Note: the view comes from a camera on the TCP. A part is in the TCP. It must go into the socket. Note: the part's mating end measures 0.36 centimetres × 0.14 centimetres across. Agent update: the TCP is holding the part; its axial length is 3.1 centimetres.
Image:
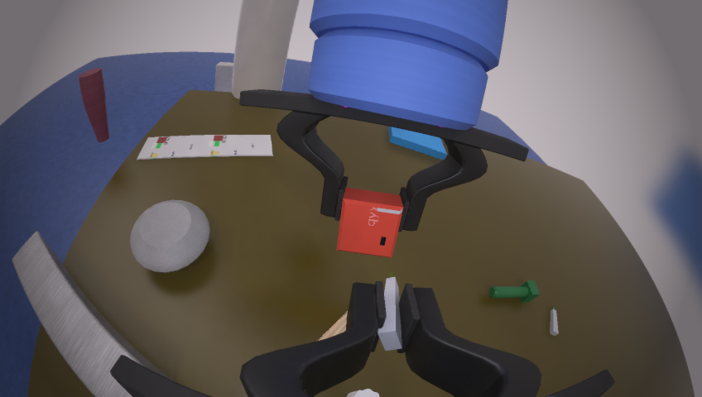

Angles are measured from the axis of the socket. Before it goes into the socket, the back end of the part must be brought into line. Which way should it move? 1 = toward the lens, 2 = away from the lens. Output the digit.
2
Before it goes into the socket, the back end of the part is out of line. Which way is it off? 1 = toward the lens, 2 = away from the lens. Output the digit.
1
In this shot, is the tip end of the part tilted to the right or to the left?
It's tilted to the right.
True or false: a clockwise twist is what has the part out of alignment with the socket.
False
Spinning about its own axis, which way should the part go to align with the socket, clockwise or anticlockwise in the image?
It should go clockwise.
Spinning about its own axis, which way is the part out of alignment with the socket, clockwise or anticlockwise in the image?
It's out anticlockwise.
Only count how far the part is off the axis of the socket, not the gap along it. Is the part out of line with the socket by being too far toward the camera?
No
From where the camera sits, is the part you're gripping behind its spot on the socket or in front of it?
Behind
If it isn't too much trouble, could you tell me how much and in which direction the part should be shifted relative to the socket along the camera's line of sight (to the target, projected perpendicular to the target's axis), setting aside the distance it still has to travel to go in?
3.1 mm toward the camera
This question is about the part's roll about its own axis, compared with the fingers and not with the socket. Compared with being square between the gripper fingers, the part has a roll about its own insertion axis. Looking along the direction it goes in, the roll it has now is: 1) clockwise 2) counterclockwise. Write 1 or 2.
2
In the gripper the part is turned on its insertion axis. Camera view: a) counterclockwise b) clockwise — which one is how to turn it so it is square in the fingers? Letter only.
b
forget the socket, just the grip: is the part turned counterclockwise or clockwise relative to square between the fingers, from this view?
counterclockwise
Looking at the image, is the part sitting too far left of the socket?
No
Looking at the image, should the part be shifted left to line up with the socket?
Yes
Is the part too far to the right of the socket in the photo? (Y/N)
Y
